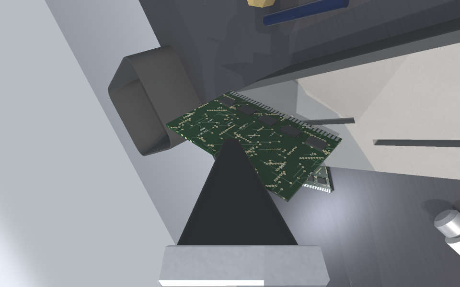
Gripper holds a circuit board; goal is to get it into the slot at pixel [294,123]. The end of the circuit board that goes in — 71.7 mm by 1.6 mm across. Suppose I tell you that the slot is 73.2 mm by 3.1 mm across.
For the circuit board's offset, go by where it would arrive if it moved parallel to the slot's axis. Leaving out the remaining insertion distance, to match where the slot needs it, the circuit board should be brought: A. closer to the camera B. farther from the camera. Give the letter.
B
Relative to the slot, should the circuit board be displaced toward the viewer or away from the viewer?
Away from the viewer
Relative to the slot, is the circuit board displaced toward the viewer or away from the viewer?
Toward the viewer
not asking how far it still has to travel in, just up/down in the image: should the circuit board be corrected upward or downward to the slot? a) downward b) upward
a
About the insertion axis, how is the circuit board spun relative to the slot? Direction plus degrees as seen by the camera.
CW 31°
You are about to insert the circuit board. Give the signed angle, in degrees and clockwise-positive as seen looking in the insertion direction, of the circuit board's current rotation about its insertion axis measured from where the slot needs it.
+31°
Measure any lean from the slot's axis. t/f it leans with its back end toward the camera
true
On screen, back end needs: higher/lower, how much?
Higher, 4°
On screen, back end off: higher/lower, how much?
Lower, 4°
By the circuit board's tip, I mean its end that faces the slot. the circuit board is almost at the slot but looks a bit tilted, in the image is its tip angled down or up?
its tip is angled up.
